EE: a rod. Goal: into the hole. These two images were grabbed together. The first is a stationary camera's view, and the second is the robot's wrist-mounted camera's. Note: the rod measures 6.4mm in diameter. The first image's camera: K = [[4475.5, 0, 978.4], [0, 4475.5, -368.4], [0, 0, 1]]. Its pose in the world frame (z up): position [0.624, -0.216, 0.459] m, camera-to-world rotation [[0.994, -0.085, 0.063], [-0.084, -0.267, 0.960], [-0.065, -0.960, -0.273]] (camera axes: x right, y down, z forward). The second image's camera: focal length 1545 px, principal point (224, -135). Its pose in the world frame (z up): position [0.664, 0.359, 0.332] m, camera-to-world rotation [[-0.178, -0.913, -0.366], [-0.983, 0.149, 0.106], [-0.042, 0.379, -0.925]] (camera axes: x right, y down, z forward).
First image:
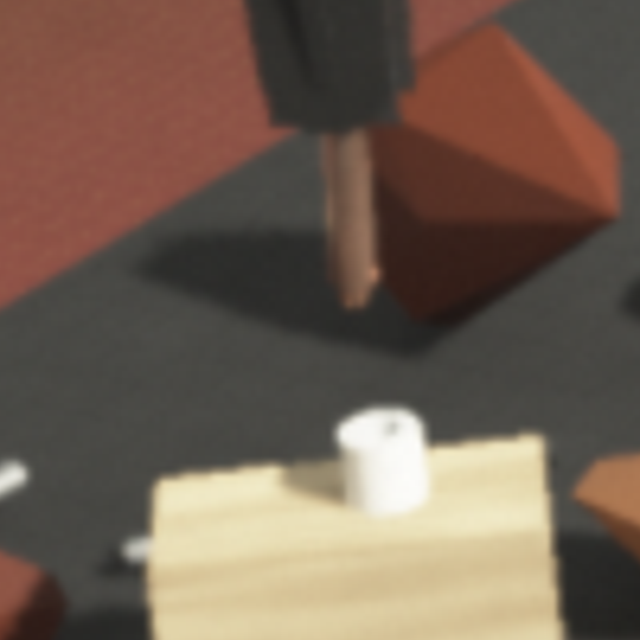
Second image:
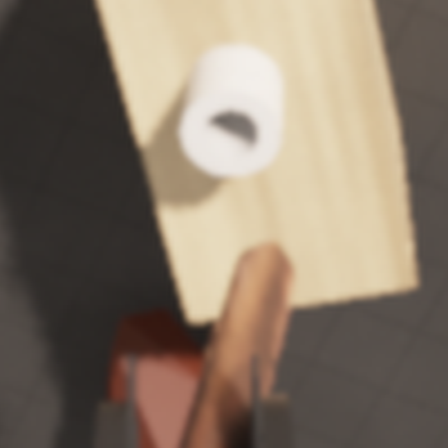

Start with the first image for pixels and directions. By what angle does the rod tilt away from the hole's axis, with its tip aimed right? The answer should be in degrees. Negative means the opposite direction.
-3

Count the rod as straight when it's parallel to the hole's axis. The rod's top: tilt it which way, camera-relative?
Toward the camera.

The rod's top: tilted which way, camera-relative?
Away from the camera.

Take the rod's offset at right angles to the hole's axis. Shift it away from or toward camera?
Away

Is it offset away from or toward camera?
Toward

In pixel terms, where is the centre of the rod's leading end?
(355, 304)

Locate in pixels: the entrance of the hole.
(379, 429)

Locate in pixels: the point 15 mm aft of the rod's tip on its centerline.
(349, 201)

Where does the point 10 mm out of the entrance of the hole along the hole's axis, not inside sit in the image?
(372, 366)

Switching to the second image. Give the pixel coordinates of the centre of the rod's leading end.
(271, 249)

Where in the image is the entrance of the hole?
(231, 133)

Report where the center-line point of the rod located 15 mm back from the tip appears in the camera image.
(245, 343)

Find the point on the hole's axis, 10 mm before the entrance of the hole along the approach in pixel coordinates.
(228, 182)

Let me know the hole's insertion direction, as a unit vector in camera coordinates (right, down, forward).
[0.04, -0.38, 0.92]

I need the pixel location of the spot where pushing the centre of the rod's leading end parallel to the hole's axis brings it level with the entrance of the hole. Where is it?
(273, 135)

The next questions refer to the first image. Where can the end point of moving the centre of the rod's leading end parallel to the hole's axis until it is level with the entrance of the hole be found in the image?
(371, 445)

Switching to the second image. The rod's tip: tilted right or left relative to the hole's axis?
Right

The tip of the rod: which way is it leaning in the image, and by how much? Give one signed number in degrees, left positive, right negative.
-9°
